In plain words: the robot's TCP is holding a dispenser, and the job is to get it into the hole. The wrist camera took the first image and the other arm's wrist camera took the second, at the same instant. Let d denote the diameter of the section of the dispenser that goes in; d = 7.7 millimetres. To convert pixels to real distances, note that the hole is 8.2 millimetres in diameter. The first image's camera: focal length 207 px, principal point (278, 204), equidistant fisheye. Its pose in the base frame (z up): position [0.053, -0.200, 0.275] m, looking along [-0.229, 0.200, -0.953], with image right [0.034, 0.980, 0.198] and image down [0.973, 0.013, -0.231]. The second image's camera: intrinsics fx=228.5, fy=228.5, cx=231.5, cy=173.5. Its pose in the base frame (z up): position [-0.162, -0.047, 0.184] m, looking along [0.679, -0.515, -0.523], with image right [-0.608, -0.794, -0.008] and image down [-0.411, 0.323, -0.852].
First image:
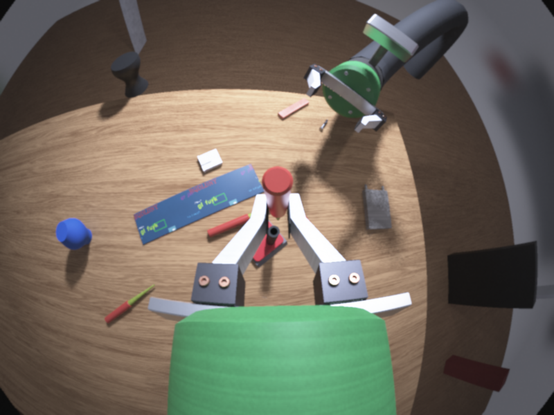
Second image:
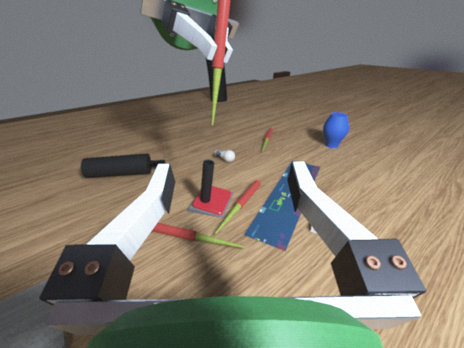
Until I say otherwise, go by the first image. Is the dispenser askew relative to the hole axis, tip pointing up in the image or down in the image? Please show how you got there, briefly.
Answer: Tip at (278, 219)
50 mm back along its center line: (277, 210)
If it were straight, that would be at (286, 197)
The difference has a component of 12.5 px down in the image
At about 1.53 px/mm, that's 12.5 / 1.53 = 8.2 mm
Its rear end leans asin(8.2 / 50) = 9° that way, so its tip points up in the image
So: up

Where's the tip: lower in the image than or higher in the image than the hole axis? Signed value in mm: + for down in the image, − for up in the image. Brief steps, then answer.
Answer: Tip at (278, 219), hole at (273, 231)
Gap along the axis ≈ 44.2 mm
Pushed straight in, it lands at (273, 231)
Its miss has a component of 0.1 px down in the image
Scale that way ≈ 0.93 px/mm
Offset = 0.1 / 0.93 = 0.1 mm
So: +0.1

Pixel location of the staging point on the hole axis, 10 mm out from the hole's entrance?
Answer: (274, 229)

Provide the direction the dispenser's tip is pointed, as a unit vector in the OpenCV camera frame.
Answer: [0.00, 0.19, 0.98]

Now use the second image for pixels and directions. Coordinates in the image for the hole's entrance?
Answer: (208, 162)

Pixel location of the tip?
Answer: (212, 125)

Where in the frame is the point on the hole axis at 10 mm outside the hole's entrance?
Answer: (209, 154)

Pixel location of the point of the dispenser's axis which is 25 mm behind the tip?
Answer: (214, 99)

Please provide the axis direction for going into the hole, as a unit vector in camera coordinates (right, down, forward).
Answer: [-0.14, 0.82, 0.55]

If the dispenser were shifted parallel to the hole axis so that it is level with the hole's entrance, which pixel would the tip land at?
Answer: (208, 162)
